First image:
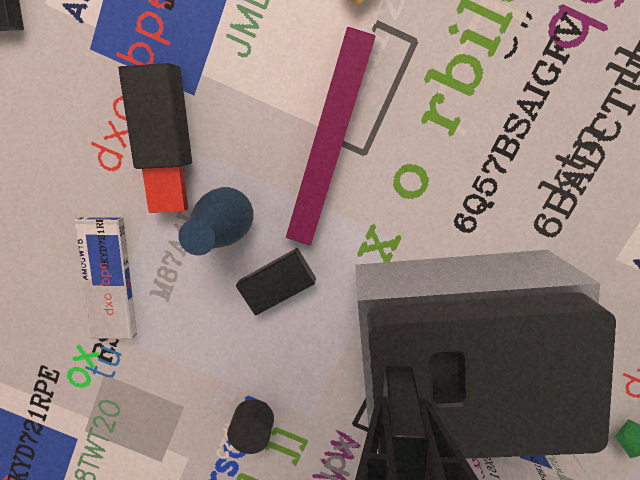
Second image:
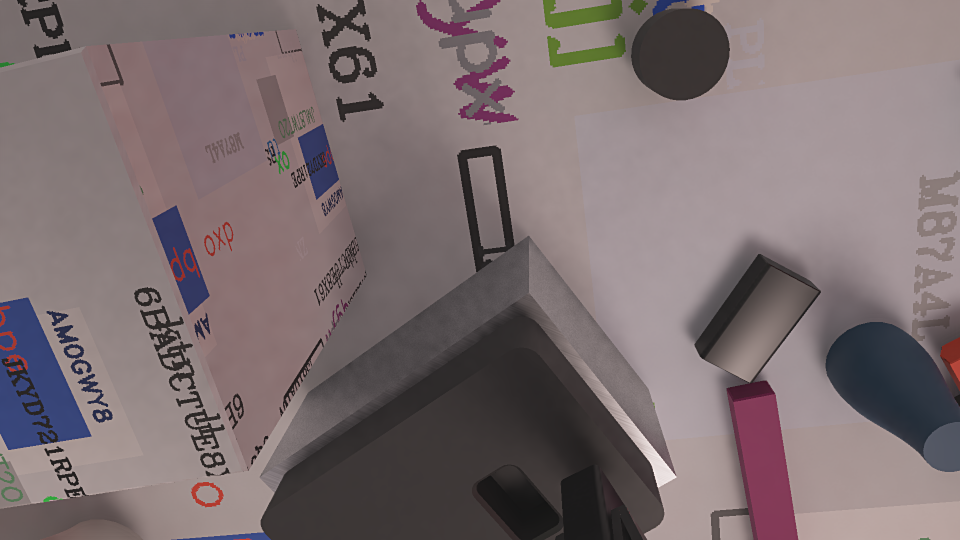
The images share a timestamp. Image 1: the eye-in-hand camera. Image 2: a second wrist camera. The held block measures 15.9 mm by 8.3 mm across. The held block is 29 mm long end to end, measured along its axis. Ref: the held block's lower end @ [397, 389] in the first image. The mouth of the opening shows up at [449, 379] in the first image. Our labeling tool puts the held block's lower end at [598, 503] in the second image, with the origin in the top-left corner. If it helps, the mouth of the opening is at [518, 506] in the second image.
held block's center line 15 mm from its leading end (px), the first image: [402, 423]
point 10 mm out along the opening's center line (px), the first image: [457, 398]
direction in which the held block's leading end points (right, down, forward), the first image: [0.08, -0.30, 0.95]
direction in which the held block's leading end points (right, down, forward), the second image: [0.08, -0.30, 0.95]
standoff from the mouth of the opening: 8.0 mm
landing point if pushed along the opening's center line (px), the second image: [594, 477]
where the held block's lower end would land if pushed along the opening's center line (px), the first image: [394, 374]

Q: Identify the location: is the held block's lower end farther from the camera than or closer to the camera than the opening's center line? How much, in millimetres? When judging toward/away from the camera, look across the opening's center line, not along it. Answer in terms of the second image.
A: 6.7 mm closer

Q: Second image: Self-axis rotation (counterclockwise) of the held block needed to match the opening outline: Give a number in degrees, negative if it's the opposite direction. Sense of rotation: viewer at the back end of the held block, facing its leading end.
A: 6

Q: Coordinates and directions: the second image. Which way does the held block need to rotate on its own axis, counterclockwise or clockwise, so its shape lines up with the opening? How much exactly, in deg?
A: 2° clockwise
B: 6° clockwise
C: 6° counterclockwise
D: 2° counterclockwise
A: C

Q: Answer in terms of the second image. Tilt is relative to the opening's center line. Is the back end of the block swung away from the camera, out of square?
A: No

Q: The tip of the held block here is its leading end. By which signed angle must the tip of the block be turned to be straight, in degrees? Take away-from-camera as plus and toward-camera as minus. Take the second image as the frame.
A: -3°

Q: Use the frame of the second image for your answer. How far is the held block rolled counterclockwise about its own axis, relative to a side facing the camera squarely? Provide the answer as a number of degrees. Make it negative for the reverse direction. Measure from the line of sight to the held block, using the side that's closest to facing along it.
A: 22

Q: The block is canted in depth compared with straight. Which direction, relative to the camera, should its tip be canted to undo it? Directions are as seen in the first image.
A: Away from the camera

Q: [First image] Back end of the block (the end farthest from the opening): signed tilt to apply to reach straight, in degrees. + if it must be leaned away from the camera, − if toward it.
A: -2°

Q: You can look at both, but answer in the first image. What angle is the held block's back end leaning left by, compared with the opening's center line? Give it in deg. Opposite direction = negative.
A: 2

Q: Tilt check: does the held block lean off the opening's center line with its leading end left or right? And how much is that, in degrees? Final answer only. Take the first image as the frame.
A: 2° right
